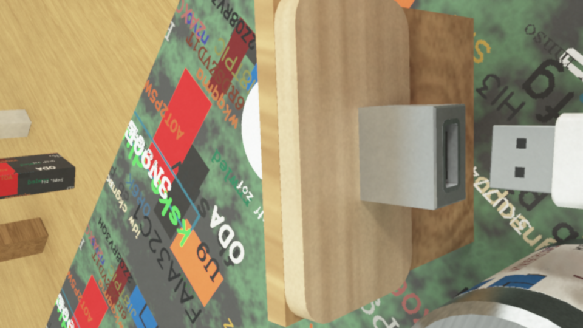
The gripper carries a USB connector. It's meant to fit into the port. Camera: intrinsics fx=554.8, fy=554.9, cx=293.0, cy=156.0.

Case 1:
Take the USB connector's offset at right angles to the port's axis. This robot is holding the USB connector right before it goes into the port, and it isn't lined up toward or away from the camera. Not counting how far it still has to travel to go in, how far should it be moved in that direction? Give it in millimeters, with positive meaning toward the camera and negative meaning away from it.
+3 mm
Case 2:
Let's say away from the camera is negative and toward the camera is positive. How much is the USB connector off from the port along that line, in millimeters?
-3 mm
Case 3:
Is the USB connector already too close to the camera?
No
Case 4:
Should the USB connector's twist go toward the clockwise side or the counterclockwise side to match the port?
counterclockwise
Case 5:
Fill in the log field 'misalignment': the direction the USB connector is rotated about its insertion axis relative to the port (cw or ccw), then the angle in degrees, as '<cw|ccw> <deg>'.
cw 7.2
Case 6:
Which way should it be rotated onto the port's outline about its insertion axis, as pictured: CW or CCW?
CCW
